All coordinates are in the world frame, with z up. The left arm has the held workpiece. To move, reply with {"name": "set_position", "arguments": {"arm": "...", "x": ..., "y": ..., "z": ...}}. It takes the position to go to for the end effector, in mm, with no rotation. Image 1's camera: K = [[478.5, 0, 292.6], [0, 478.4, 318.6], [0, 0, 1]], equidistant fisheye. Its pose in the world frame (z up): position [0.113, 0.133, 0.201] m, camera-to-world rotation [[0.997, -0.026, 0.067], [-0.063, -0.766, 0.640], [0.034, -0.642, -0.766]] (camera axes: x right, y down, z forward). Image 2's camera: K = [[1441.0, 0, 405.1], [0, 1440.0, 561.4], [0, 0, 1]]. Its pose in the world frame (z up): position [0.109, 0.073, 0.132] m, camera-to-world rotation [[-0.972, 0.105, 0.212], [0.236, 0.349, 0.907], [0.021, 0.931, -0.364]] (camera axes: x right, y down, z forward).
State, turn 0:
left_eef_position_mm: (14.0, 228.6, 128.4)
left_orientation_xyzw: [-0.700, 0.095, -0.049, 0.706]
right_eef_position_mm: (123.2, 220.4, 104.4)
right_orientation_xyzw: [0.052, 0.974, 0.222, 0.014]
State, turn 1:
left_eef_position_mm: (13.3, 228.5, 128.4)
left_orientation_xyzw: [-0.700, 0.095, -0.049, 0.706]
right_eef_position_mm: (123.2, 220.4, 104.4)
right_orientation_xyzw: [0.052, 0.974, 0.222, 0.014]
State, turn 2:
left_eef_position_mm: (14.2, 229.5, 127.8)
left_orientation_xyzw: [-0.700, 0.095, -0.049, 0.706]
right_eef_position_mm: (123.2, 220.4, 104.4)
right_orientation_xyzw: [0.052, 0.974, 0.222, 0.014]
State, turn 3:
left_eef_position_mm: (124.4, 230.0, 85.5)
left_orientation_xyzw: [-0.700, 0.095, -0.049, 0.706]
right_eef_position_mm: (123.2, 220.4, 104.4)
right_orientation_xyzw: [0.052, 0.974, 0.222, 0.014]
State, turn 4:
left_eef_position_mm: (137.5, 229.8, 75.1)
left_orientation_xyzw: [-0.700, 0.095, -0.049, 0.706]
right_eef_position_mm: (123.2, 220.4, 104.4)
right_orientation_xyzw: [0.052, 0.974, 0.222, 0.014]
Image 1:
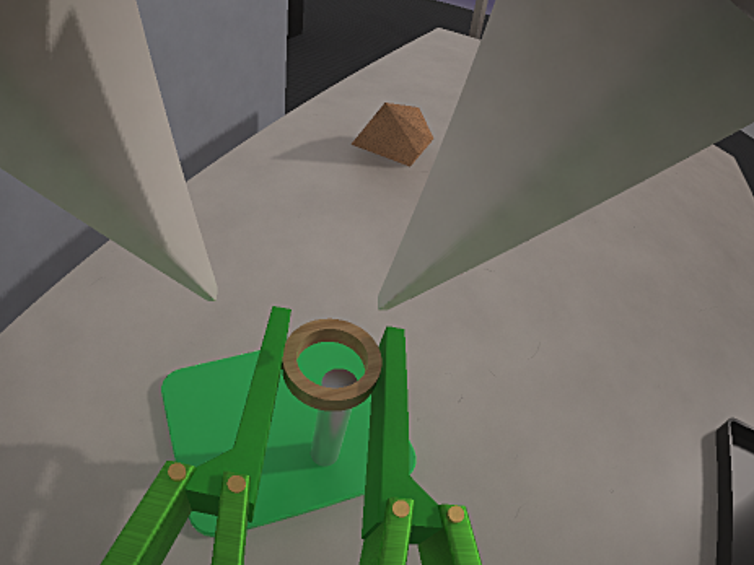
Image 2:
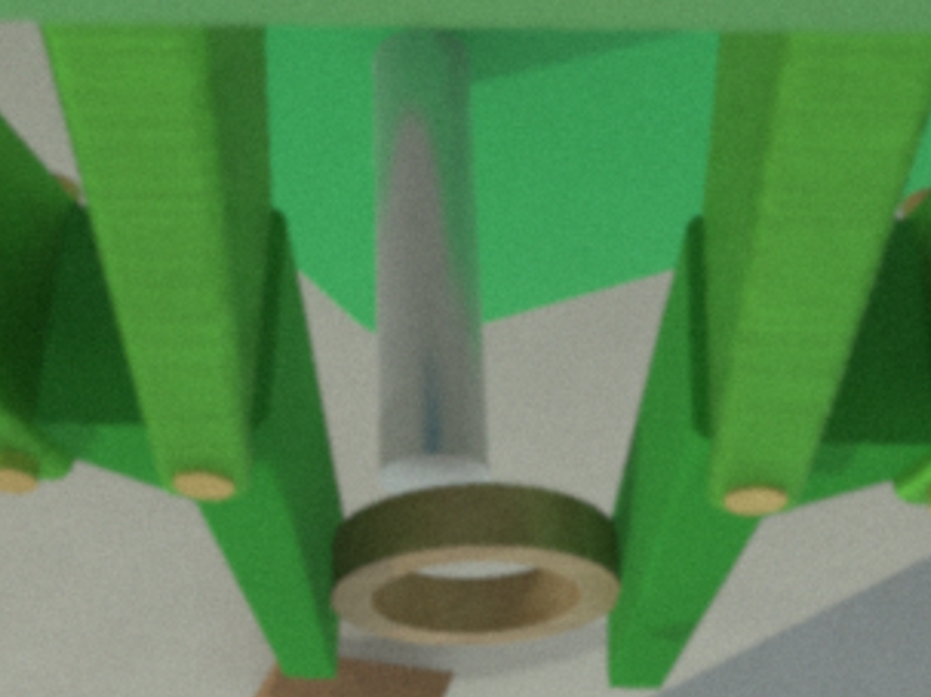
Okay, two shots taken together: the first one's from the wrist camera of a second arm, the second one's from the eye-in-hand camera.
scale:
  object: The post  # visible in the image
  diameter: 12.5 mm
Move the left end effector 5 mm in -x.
{"name": "set_position", "arguments": {"arm": "left", "x": 132.5, "y": 229.8, "z": 75.1}}

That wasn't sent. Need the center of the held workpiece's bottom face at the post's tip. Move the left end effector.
{"name": "set_position", "arguments": {"arm": "left", "x": 141.6, "y": 229.1, "z": 67.2}}
